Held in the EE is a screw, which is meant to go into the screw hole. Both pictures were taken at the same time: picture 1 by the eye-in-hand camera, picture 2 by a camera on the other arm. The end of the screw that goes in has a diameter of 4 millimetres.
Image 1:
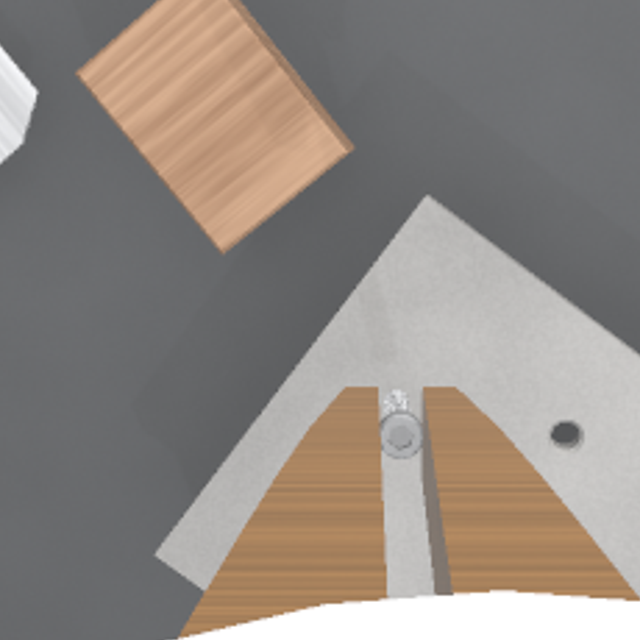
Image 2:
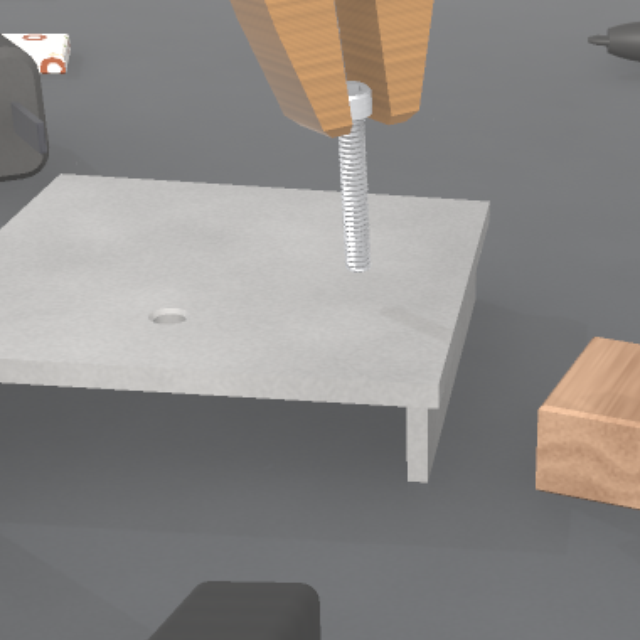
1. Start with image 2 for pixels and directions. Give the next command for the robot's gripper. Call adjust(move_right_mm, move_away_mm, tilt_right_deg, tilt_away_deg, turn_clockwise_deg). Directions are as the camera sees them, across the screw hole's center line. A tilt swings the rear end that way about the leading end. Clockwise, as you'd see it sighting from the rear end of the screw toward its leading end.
adjust(-28.0, -4.2, 2, 7, 0)
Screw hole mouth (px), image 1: (566, 437)
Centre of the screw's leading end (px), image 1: (396, 401)
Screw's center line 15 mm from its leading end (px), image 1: (398, 418)
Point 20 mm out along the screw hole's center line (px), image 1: (577, 478)
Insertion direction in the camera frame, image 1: [0.08, -0.22, 0.97]
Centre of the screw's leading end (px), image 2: (358, 267)
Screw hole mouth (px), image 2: (169, 316)
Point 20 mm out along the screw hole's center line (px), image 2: (156, 185)
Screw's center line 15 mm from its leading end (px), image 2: (353, 177)
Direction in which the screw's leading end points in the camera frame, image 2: [-0.07, 0.80, 0.60]
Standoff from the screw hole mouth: 5.3 mm
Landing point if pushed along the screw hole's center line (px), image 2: (359, 299)
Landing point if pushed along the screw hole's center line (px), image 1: (397, 392)
